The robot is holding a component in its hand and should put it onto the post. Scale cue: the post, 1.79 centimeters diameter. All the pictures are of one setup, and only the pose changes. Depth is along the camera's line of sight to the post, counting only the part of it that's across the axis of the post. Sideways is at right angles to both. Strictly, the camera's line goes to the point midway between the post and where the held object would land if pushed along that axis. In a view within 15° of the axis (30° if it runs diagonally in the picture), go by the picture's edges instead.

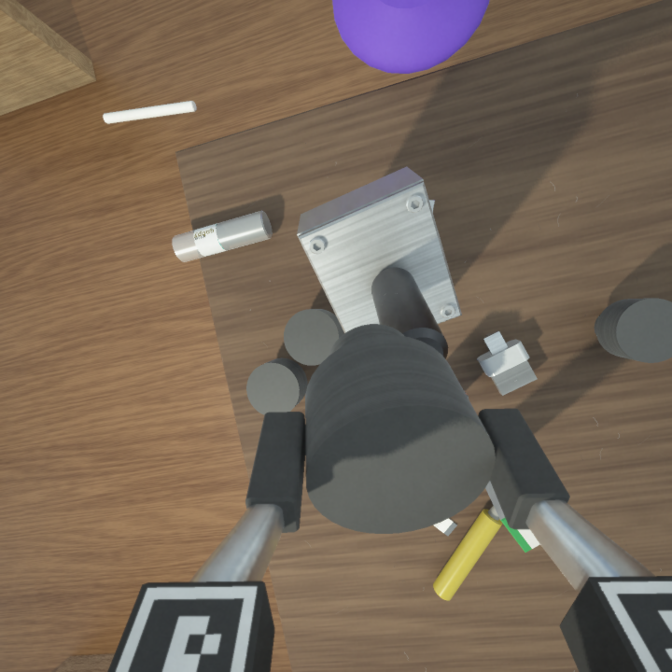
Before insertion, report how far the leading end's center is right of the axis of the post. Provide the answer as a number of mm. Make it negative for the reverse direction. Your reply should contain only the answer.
-14

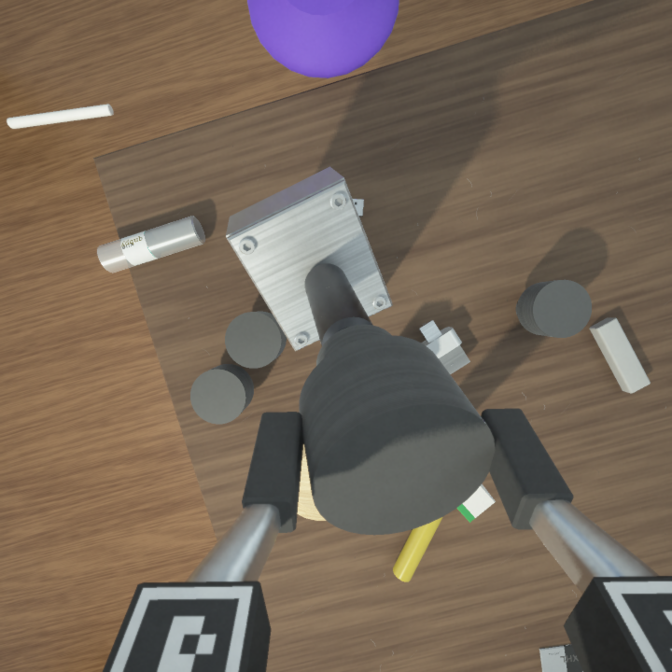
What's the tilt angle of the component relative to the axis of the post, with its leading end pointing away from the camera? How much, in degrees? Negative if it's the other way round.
0
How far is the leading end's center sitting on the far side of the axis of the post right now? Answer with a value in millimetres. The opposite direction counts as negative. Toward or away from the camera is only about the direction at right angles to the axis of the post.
0

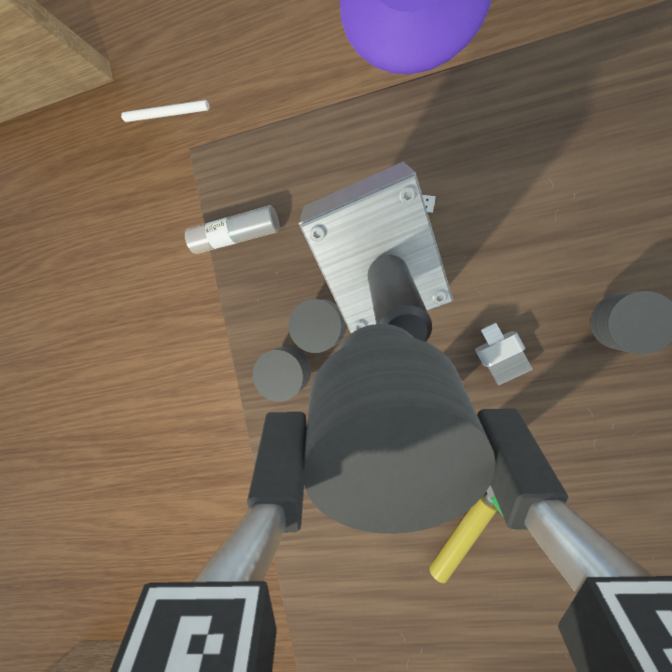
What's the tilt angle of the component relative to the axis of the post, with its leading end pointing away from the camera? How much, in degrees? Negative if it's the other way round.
0
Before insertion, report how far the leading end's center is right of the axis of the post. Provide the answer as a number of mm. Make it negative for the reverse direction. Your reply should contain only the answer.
-10

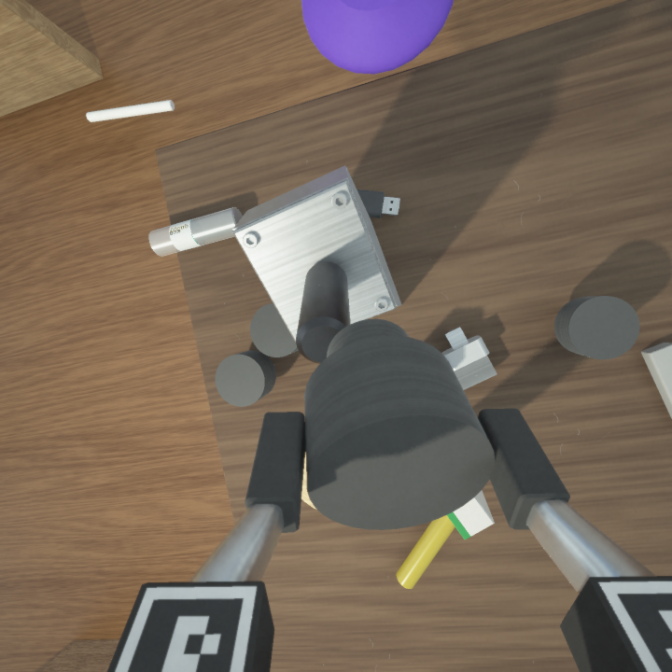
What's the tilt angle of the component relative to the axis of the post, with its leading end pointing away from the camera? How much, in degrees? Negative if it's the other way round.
-4
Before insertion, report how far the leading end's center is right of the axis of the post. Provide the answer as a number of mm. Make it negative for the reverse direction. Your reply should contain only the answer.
14
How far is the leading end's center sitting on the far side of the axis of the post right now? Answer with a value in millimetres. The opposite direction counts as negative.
-3

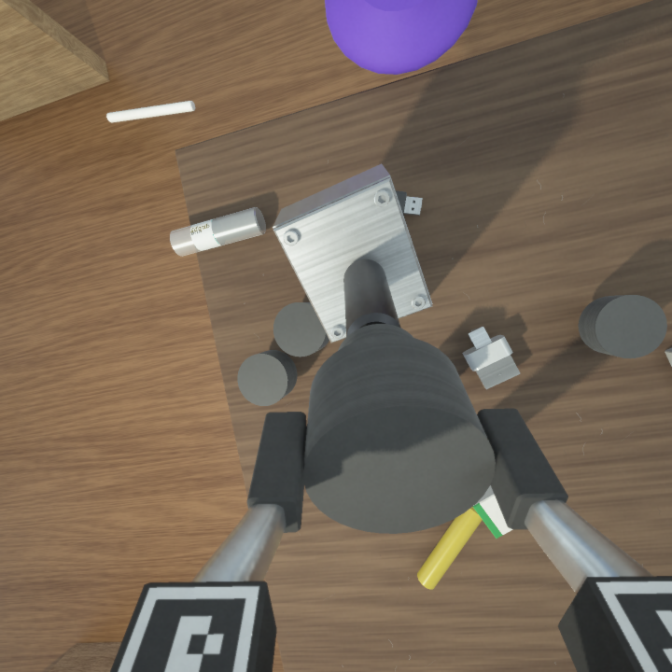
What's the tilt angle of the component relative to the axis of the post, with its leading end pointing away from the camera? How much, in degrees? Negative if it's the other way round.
0
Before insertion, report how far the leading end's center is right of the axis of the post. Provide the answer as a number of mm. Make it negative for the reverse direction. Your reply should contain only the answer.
0
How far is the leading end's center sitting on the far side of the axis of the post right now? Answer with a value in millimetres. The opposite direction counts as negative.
0

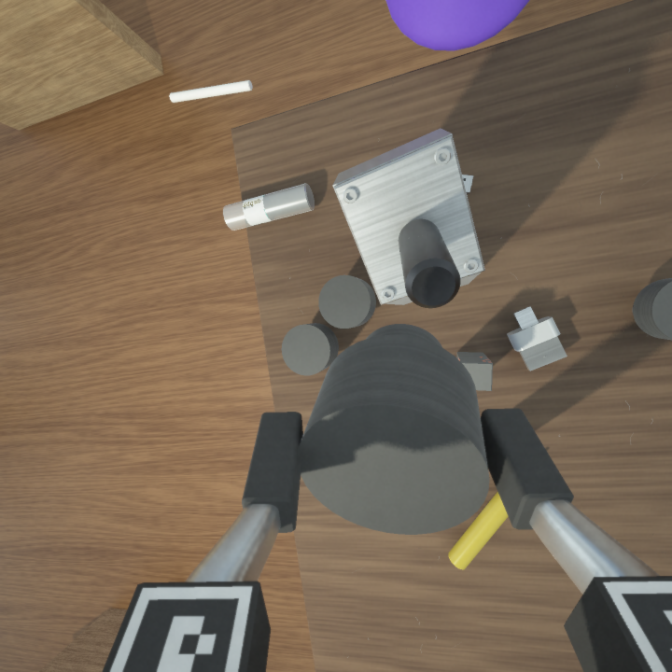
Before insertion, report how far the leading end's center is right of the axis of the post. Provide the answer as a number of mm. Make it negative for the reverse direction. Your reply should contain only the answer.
-13
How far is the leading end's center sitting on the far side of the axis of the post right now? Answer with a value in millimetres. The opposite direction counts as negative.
9

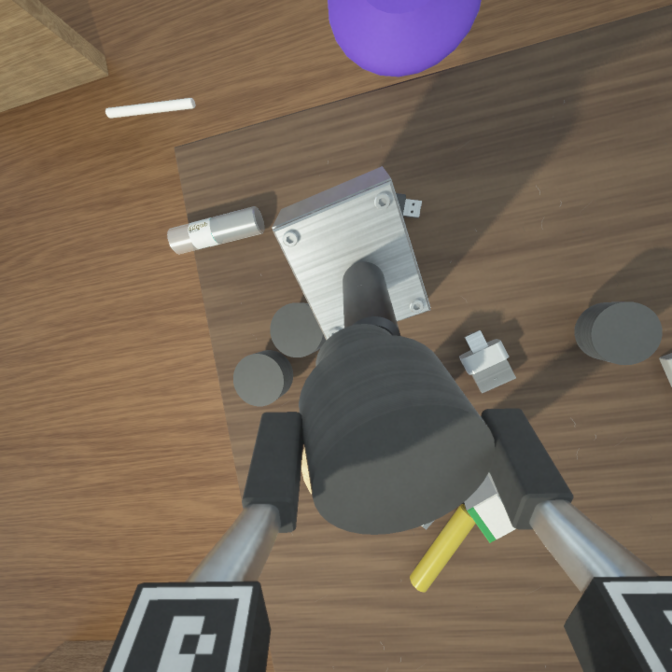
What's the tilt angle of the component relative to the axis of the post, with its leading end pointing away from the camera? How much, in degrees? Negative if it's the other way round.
-2
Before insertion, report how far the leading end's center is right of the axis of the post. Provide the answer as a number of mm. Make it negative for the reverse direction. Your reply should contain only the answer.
-5
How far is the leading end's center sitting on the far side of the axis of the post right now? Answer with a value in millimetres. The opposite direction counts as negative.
-2

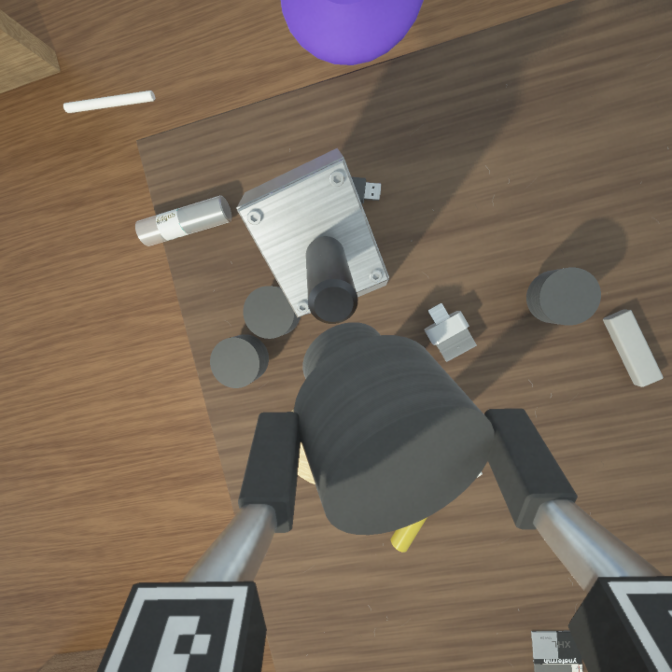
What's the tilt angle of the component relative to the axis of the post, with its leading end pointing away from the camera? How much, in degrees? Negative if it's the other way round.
-5
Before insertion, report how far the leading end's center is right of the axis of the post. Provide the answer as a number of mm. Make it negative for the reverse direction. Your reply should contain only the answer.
0
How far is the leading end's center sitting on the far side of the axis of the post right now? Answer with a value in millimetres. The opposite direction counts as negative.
2
